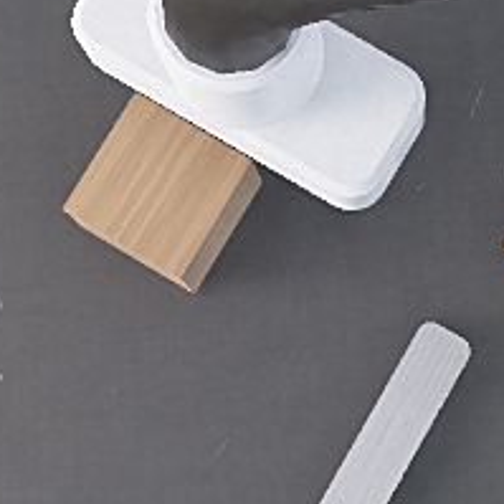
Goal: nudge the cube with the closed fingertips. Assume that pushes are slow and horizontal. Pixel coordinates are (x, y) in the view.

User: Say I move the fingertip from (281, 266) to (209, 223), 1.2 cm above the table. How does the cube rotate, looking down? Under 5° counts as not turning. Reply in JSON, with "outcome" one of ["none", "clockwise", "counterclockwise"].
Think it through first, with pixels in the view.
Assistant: In the view, it goes mostly left.
The center of mass is at (165, 195). Projected to the push's height, it's at (169, 200).
The push's line passes through the center of mass.
Pushing left, through the center of mass, slides it with almost no turn.
Answer: {"outcome": "none"}
